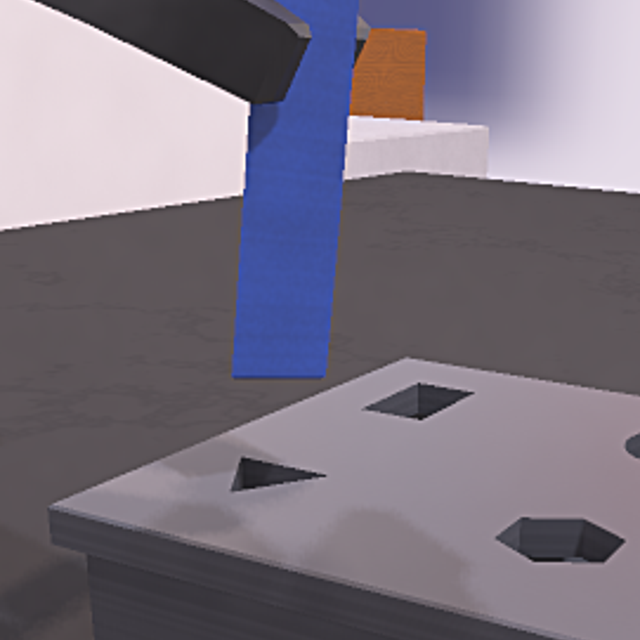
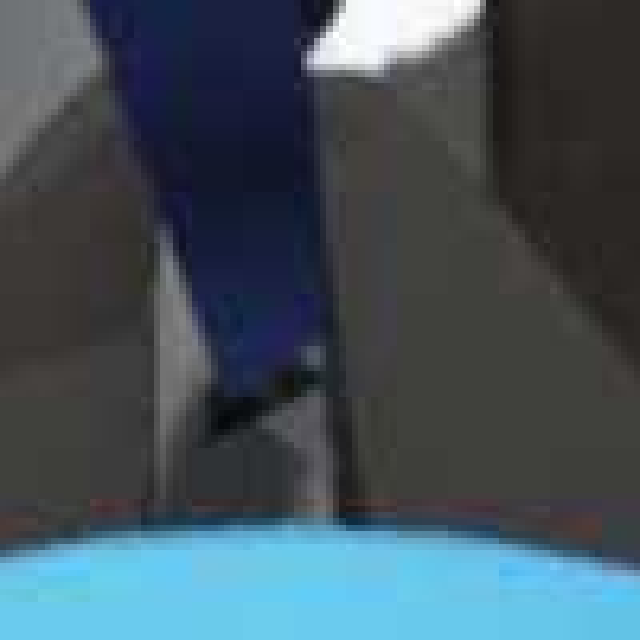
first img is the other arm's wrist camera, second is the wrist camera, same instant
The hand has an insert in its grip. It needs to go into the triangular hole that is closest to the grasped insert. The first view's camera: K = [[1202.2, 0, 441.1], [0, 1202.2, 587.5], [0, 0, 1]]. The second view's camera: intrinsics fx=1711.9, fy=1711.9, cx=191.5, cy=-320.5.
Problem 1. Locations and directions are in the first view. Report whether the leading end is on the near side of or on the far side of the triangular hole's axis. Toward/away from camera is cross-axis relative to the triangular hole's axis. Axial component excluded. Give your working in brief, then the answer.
The first view: leading end at (263, 373), triangular hole at (267, 474)
The second view: leading end at (266, 328), triangular hole at (252, 374)
Let g be the gap along the axis, d the offset away from the first view's camera, and s the offset to the right in the first view
s ≈ -0.1 mm
In the first view it looks 12.3 mm out along the axis: 0.94 g + 0.33 d = 12.3
In the second view it looks 0.8 mm across the axis (right is positive): -0.79 d - 0.61 s = 0.8
Solving: g = 13.4 mm, d = -0.9 mm
Answer: near side

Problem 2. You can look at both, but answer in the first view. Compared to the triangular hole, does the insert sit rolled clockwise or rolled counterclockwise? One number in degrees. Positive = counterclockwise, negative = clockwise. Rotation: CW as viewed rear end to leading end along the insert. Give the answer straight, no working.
5

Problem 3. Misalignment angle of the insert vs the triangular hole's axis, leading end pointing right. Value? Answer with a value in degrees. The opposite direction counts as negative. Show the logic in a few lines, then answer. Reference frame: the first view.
Leading end at (263, 373)
20 mm back along its center line: (275, 205)
If it were straight, that would be at (259, 205)
The difference has a component of 16.5 px right
At about 8.62 px/mm, that's 16.5 / 8.62 = 1.9 mm
Its rear end leans asin(1.9 / 20) = 5° that way, so its leading end points left
Answer: -5

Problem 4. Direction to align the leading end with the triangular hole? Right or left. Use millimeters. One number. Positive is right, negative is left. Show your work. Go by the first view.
Leading end at (263, 373), triangular hole at (267, 474)
Gap along the axis ≈ 13.4 mm
Pushed straight in, it lands at (266, 477)
Its miss has a component of 1.1 px left
Scale that way ≈ 7.87 px/mm
Offset = 1.1 / 7.87 = 0.1 mm
Answer: 0.1

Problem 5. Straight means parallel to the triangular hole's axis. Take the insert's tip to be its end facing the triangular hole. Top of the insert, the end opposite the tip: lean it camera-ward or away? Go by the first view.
Camera-ward

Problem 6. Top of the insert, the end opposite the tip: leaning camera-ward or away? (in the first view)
Away
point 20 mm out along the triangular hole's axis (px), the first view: (263, 318)
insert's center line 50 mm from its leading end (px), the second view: (200, 81)
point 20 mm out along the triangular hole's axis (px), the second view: (259, 309)
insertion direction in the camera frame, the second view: [0.00, 0.61, 0.79]
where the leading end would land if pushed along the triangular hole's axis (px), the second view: (261, 370)

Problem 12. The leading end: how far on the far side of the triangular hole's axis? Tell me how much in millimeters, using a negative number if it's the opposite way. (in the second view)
0.5

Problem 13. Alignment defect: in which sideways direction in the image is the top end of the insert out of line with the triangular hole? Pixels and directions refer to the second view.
Left

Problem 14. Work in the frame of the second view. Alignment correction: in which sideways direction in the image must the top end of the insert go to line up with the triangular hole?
Right

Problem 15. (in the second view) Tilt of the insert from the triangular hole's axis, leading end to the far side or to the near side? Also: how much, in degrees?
near side, 1°

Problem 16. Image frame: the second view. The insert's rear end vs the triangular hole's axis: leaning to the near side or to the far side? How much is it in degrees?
far side, 1°
